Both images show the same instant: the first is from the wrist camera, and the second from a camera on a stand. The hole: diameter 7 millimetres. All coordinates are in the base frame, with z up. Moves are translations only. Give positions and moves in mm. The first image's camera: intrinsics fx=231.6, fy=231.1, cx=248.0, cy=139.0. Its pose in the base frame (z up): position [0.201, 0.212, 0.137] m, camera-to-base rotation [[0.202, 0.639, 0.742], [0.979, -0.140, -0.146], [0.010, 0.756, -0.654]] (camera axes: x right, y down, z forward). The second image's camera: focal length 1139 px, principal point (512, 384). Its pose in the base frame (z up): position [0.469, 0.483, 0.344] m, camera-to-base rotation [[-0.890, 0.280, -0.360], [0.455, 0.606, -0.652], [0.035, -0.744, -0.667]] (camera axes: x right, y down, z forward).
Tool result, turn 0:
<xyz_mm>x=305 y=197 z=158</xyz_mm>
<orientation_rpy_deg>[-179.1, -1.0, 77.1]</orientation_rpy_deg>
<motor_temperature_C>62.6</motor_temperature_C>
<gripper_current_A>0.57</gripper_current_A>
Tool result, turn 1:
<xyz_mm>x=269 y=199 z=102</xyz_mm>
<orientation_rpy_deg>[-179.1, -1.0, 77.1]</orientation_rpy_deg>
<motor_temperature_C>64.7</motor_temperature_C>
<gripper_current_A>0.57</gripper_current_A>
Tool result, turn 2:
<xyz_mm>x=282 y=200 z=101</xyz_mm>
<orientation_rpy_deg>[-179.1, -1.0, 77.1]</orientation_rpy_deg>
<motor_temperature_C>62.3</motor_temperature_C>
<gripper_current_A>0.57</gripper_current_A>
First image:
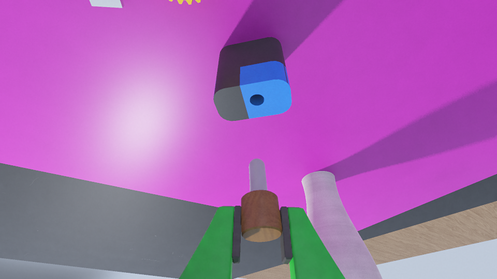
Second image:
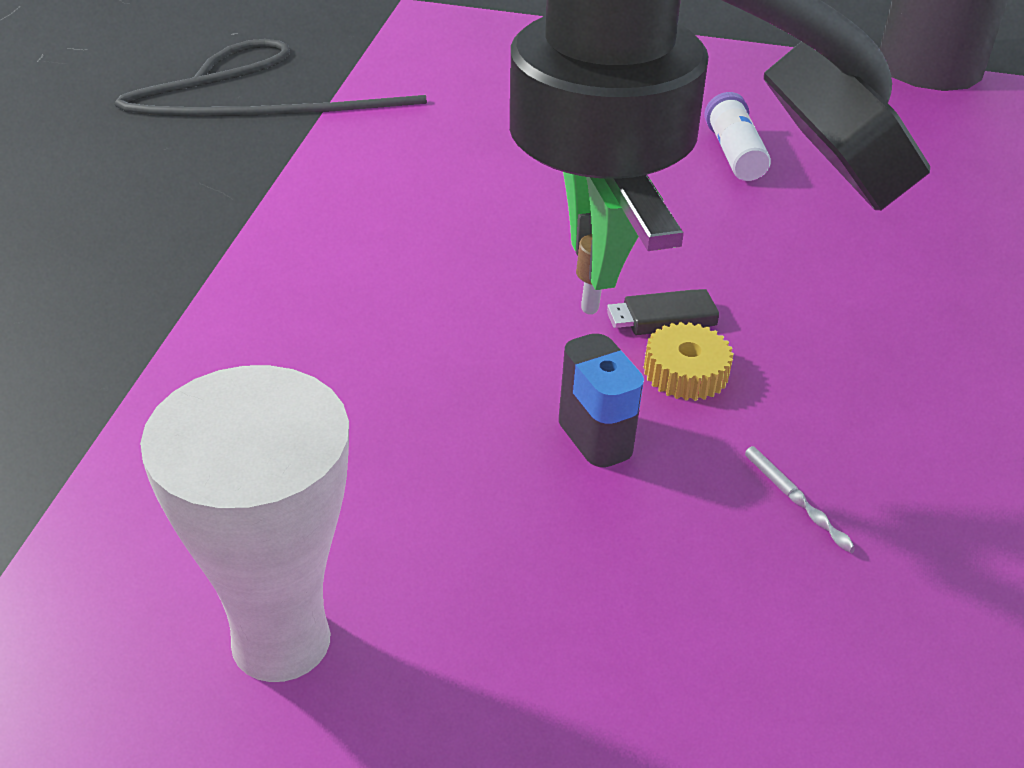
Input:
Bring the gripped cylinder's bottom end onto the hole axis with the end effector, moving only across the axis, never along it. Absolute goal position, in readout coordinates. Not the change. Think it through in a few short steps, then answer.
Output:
Now at x=282 y=200 z=101
Move by x=-10 y=3 z=0
x: 282 - 10 = 272
y: 200 + 3 = 203
z: 101 + 0 = 101
Answer: x=272 y=203 z=101
